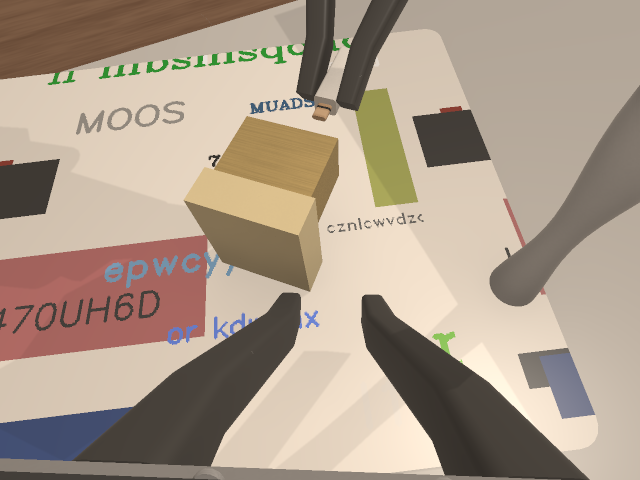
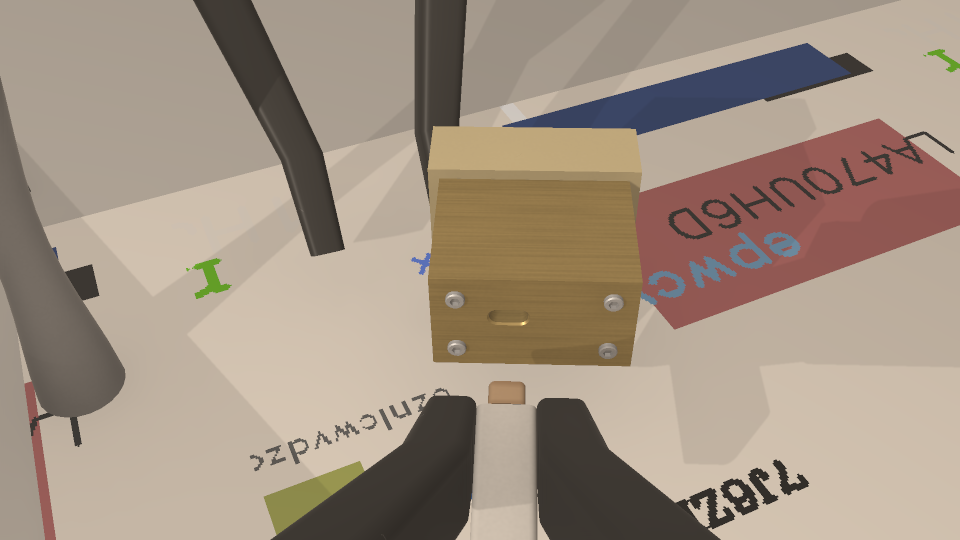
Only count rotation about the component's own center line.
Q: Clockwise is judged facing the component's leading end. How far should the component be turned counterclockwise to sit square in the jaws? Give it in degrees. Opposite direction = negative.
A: 0.0
